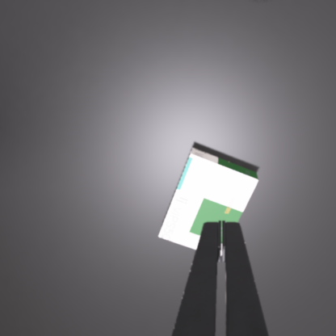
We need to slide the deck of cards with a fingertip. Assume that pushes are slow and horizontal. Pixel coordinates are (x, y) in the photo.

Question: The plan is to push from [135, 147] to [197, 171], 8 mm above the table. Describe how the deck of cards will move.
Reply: It slides, and turns clockwise by about 15° (seen from above).
